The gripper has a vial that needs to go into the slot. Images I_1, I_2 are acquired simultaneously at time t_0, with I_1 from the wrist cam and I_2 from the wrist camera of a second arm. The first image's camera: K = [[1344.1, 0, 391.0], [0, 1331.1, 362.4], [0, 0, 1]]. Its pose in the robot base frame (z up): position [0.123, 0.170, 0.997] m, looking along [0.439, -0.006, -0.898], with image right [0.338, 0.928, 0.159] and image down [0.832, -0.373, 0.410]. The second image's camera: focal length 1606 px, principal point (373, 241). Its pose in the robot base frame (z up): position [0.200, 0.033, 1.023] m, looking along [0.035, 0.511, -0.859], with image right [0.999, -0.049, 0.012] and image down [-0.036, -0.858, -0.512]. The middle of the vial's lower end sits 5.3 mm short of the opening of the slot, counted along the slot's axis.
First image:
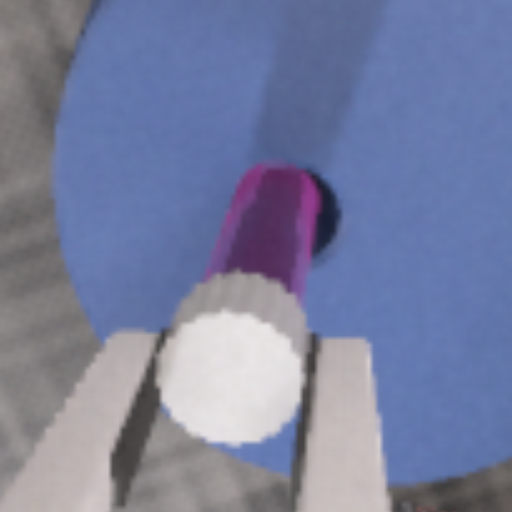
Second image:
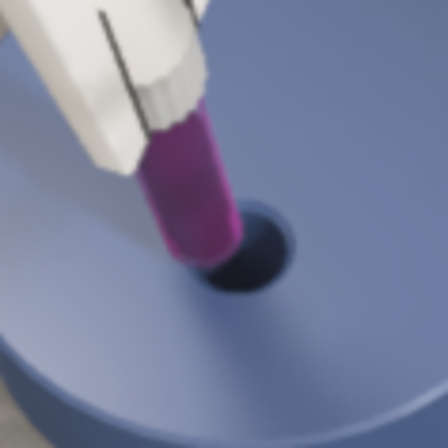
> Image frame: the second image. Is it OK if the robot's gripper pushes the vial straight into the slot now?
Not yet. Swing the vial's back end 4° right and 8° farther from the camera, pivoting on its leading end. Shift the vial 5.3 mm right. Then push it straight in.
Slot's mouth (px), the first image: (291, 218)
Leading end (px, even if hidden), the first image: (277, 199)
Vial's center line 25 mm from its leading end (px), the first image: (262, 257)
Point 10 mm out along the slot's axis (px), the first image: (297, 240)
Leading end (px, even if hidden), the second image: (203, 233)
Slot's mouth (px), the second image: (239, 246)
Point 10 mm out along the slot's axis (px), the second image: (235, 213)
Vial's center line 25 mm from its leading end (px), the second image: (178, 165)
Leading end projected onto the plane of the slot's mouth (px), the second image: (206, 251)
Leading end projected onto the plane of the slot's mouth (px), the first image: (274, 189)

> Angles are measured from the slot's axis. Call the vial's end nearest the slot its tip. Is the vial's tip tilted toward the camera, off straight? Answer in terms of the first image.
No.

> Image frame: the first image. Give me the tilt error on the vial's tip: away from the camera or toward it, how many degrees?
Away from the camera, 3°
